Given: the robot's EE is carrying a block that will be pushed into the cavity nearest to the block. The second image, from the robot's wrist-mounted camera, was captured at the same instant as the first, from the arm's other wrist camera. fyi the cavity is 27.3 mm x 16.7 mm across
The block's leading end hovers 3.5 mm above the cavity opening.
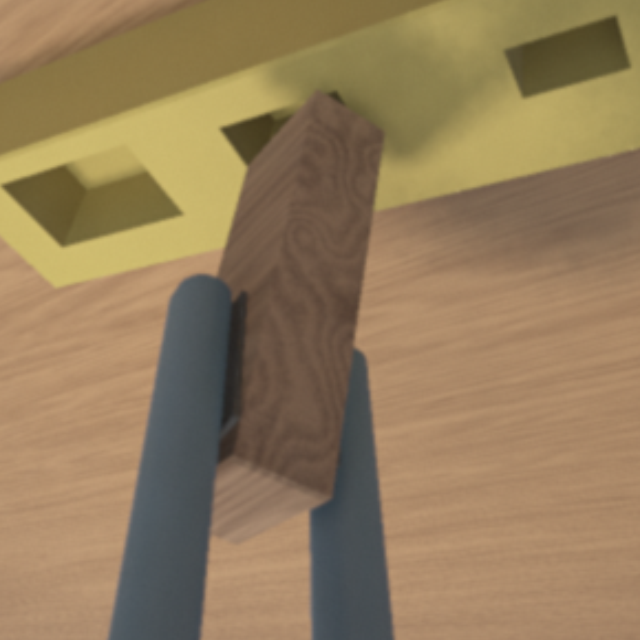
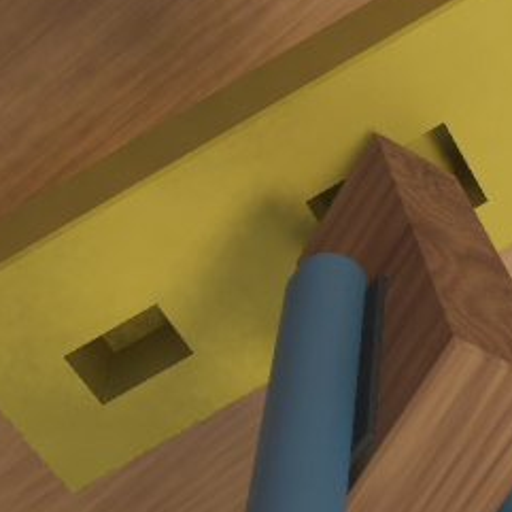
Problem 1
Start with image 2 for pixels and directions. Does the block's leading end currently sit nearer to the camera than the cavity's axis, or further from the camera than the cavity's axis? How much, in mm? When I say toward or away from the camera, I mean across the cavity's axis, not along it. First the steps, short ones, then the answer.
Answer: Image 2: tip at (375, 218), cavity at (398, 201)
Image 1: tip at (313, 148), cavity at (294, 139)
Let g be the gap along the axis, d the offset away from image 2's camera, and s the offset to the right in image 2
s ≈ -4.6 mm
In image 2 it looks 1.3 mm out along the axis: 0.35 g + 0.93 d + 0.03 s = 1.3
In image 1 it looks 0.7 mm out along the axis: 0.69 g - 0.65 d + 0.32 s = 0.7
Solving: g = 3.4 mm, d = 0.3 mm
=> 0.3 mm further
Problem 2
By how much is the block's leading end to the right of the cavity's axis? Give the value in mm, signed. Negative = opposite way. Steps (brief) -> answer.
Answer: Tip at (375, 218), cavity at (398, 201)
Gap along the axis ≈ 3.5 mm
Pushed straight in, it lands at (372, 211)
Its miss has a component of 26.8 px to the left
Scale that way ≈ 5.78 px/mm
Offset = 26.8 / 5.78 = 4.6 mm
=> -4.6
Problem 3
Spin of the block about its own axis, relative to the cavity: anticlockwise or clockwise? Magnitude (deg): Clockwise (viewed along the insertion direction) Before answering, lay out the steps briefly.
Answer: Across its tip, its midline runs from (337, 278) to (413, 156)
Matched to the cavity, that would run from (311, 254) to (439, 181)
So it's rolled about 29° anticlockwise
=> 29 deg anticlockwise
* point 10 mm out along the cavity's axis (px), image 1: (286, 173)
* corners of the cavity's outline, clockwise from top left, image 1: (218, 127), (336, 90), (372, 151), (258, 183)
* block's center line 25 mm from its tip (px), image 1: (293, 241)
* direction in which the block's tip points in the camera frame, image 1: [0.17, -0.78, 0.61]
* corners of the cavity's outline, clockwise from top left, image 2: (305, 201), (444, 122), (488, 201), (353, 277)
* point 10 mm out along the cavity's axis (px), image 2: (405, 221)
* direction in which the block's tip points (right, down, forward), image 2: [-0.16, -0.39, 0.91]
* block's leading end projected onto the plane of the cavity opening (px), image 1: (316, 136)
